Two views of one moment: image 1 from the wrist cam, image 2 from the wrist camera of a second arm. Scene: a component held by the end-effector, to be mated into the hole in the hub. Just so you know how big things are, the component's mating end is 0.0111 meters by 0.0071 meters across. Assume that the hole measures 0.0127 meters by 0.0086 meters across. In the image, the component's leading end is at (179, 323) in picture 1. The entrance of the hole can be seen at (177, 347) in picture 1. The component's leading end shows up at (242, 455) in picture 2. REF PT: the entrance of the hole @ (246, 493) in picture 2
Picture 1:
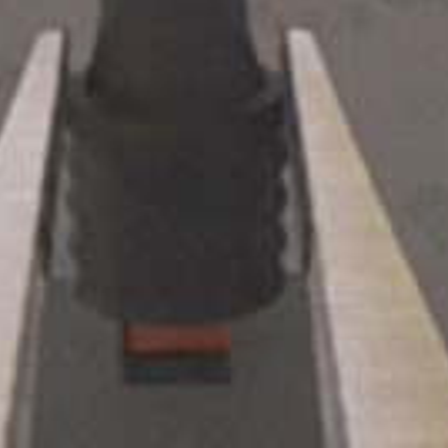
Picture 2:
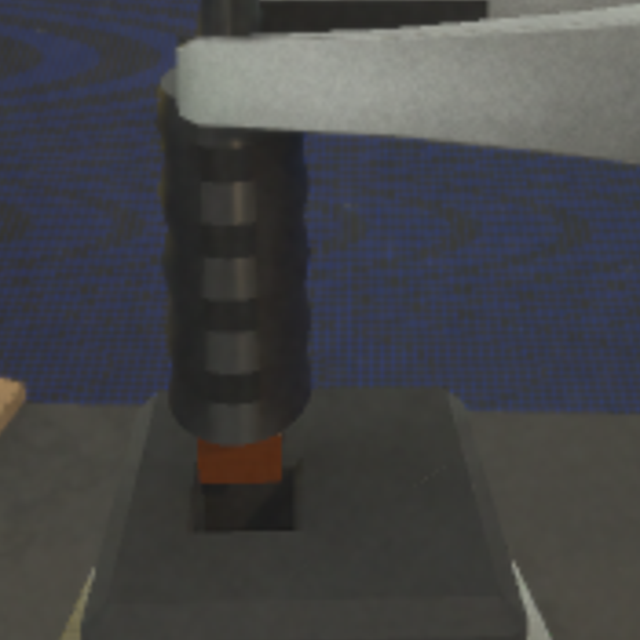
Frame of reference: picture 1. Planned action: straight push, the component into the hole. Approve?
Yes. It's lined up and straight, so push it straight in.

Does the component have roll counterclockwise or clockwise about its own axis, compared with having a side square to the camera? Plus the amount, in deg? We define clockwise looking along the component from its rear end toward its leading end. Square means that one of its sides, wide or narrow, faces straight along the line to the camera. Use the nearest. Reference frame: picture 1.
0.6° clockwise

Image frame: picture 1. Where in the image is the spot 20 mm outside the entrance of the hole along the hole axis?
(175, 217)

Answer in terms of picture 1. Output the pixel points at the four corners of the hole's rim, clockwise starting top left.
(124, 315), (229, 314), (233, 380), (121, 381)

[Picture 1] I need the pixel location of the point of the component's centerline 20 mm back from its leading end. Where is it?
(176, 190)

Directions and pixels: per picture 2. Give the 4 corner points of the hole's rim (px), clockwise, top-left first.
(202, 462), (294, 461), (294, 527), (193, 529)

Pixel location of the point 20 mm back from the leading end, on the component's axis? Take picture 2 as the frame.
(236, 243)

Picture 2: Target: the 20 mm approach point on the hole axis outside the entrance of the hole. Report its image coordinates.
(241, 282)

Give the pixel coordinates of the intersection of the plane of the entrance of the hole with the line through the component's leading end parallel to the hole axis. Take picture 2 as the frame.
(243, 491)

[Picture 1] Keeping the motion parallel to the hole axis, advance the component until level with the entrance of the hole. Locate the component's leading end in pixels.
(179, 345)

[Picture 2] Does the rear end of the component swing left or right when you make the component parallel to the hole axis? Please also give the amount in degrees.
0.3° right

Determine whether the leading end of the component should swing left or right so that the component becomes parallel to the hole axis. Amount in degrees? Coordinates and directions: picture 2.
0.3° left
